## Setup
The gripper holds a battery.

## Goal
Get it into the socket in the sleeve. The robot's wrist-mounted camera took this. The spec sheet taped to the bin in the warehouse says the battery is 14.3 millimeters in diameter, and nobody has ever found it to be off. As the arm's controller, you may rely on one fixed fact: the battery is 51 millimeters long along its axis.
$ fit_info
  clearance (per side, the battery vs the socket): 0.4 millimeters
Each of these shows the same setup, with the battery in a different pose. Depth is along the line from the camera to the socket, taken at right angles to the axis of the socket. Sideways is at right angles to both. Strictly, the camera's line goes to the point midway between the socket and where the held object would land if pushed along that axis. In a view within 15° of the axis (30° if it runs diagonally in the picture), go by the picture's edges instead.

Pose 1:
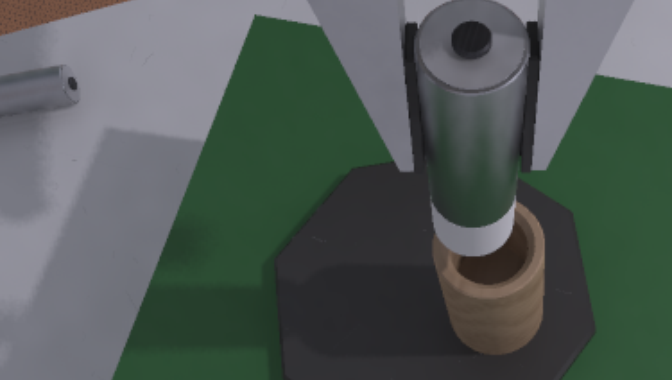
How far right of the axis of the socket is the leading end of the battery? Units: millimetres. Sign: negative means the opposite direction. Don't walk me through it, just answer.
-2.1
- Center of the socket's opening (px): (488, 245)
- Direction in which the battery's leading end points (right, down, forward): [0.00, 0.31, 0.95]

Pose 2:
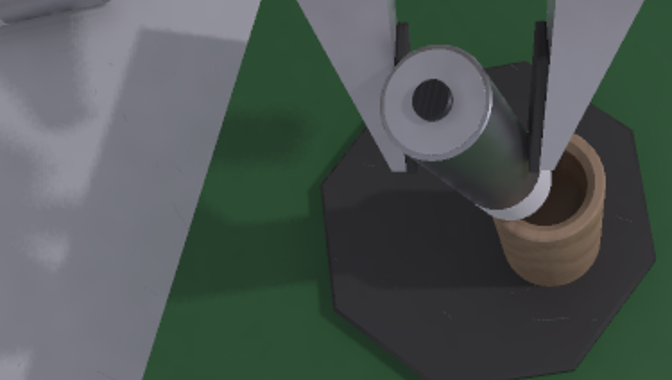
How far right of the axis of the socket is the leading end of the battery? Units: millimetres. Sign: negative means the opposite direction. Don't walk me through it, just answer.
-5.7
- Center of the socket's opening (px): (545, 183)
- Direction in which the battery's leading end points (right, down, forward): [0.23, 0.02, 0.97]

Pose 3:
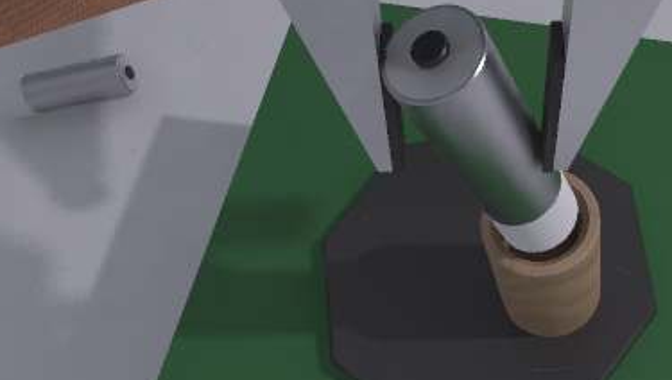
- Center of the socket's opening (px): (539, 219)
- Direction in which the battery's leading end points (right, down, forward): [0.33, 0.28, 0.90]

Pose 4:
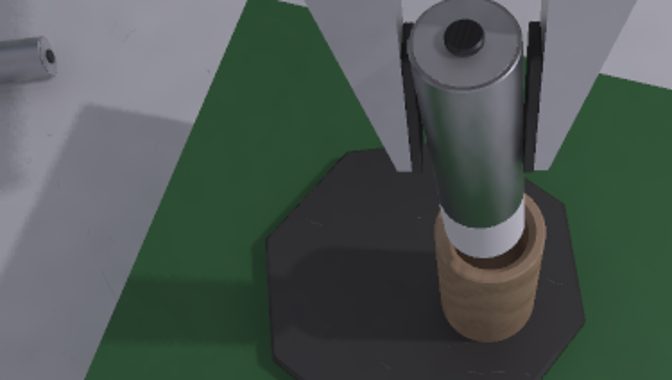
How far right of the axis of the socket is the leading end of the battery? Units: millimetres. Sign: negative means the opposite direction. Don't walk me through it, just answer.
-1.1
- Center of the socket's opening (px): (489, 230)
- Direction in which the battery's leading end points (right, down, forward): [0.06, 0.32, 0.95]

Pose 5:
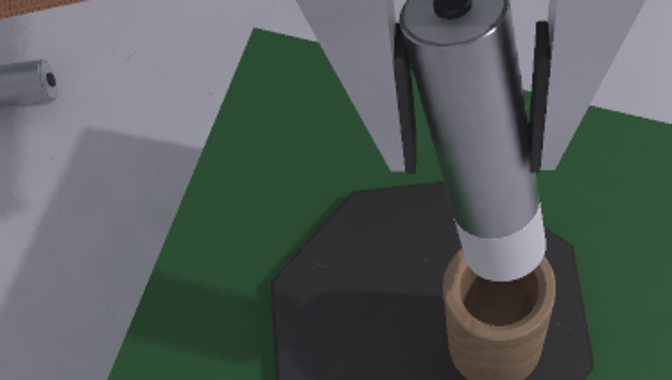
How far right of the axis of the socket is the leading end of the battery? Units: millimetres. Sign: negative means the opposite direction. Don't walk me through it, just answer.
0.6
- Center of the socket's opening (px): (499, 285)
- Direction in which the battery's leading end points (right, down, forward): [0.16, 0.53, 0.83]

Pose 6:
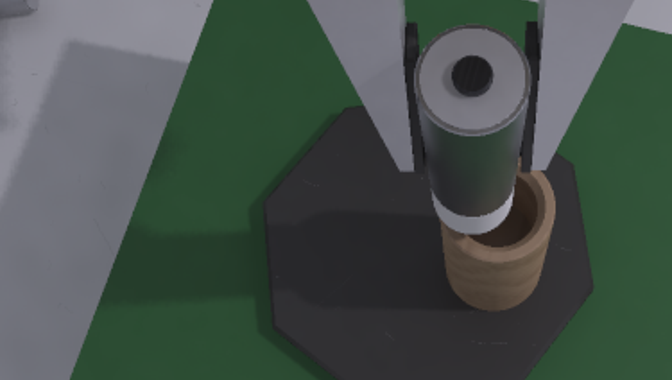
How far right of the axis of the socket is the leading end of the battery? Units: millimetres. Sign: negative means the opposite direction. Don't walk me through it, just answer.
-4.5
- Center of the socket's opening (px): (497, 205)
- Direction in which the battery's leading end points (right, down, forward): [0.00, 0.12, 0.99]

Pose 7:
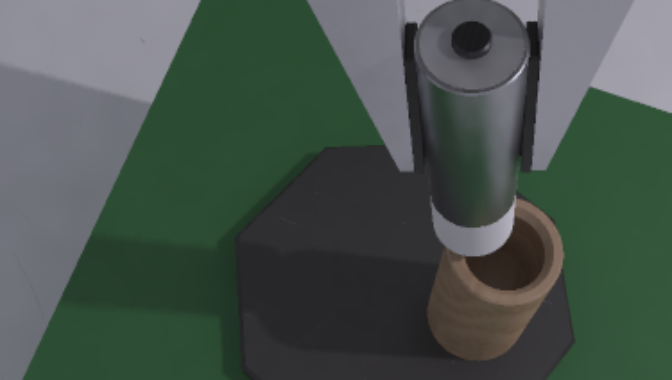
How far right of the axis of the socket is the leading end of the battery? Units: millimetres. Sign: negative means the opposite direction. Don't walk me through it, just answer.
-7.4
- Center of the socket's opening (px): (506, 248)
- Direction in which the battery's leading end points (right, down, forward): [0.00, 0.31, 0.95]

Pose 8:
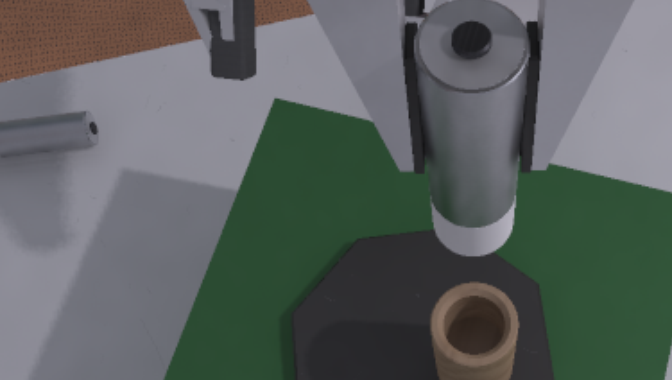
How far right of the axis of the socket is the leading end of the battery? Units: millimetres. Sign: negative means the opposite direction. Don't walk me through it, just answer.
0.0
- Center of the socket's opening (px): (474, 323)
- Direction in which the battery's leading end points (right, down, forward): [0.00, 0.31, 0.95]
